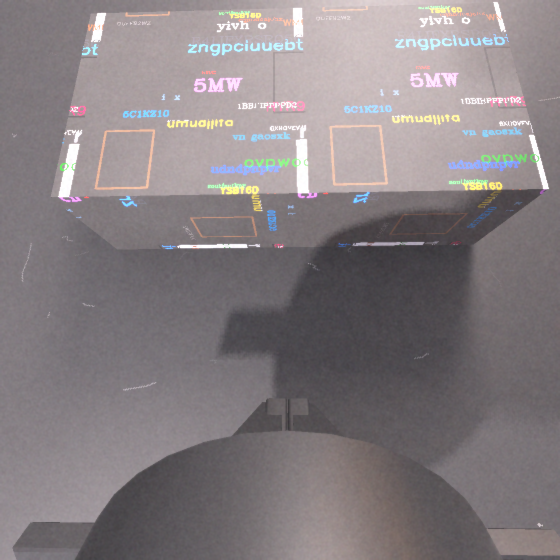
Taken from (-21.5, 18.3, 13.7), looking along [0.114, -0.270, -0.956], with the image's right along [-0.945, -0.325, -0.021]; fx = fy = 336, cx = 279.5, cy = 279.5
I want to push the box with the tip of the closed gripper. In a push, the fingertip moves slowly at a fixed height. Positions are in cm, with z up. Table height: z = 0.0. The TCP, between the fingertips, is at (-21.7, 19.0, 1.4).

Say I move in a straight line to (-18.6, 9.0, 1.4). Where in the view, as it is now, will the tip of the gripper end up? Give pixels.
(293, 147)

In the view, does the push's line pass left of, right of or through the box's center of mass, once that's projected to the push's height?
Through it

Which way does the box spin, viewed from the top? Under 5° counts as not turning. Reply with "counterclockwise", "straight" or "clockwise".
straight
